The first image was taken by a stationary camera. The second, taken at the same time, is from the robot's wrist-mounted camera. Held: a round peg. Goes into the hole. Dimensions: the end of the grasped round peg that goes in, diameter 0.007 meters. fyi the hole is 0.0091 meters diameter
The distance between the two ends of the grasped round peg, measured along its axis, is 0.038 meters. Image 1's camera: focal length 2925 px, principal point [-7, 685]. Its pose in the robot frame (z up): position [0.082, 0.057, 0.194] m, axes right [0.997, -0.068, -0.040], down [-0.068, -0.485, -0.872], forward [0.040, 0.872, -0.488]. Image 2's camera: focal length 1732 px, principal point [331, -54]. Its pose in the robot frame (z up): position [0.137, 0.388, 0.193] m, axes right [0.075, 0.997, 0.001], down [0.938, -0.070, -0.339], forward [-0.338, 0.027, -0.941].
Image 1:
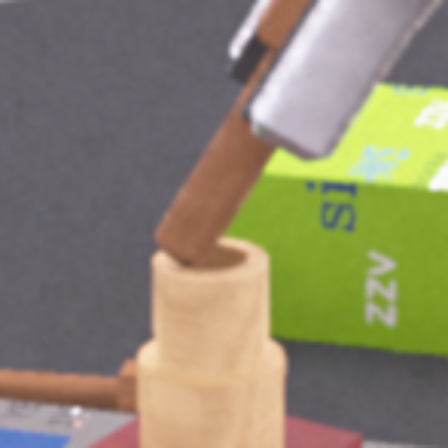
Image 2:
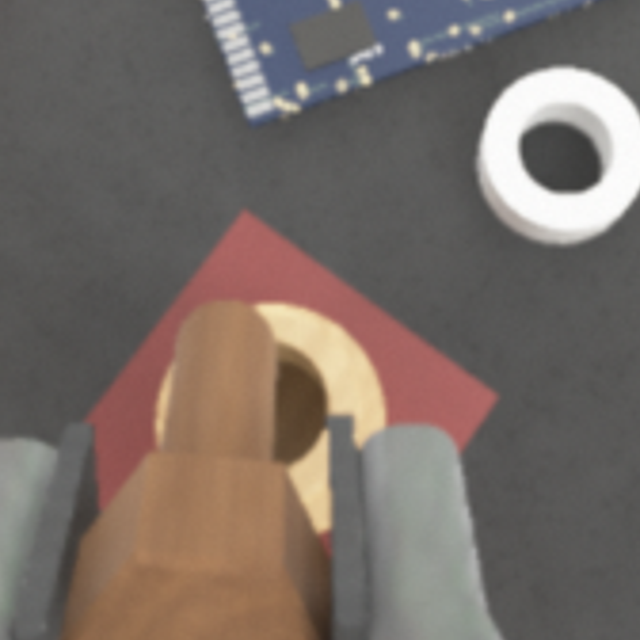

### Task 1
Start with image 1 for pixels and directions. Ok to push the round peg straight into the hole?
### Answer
No. Tilt the round peg's top 32.0 degrees to the left and 2.9 degrees toward the viewer, pivoting on its bottom. Shift the round peg 4.1 mm to the right and 2.9 mm away from the viewer. Then slide it straight in.
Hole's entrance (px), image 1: [210, 257]
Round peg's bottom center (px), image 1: [175, 255]
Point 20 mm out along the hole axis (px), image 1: [210, 94]
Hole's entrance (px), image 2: [265, 405]
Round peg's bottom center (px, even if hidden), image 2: [227, 340]
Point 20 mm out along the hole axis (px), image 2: [253, 374]
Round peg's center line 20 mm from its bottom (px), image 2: [213, 487]
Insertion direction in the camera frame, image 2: [0.00, 0.34, 0.94]
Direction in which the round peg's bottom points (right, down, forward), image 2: [-0.02, -0.21, 0.98]
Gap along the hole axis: 1.5 mm
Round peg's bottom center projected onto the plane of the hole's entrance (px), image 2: [228, 343]
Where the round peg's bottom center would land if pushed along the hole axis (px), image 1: [175, 266]

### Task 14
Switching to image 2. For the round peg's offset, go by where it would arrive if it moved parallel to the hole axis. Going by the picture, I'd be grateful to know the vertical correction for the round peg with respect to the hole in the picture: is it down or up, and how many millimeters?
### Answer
Down, 4.3 mm
